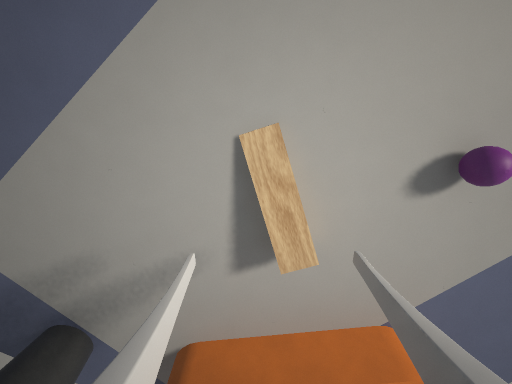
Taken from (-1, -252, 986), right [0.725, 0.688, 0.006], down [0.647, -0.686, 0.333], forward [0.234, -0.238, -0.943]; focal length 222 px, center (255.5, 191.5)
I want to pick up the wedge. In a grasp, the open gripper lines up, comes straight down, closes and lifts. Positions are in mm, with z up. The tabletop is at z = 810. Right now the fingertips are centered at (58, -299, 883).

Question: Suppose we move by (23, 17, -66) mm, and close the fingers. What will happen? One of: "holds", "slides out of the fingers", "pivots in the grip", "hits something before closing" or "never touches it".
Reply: holds

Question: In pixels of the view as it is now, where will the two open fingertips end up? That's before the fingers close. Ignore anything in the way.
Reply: (249, 213) and (353, 212)

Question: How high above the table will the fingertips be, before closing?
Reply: 8 mm

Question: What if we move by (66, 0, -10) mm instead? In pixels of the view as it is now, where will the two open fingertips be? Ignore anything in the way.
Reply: (277, 305) and (408, 304)

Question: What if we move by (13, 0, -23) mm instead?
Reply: (219, 247) and (350, 245)

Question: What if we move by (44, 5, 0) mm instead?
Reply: (259, 296) and (406, 294)

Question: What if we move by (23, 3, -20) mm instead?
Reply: (234, 256) and (366, 255)

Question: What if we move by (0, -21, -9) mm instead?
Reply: (177, 270) and (319, 269)
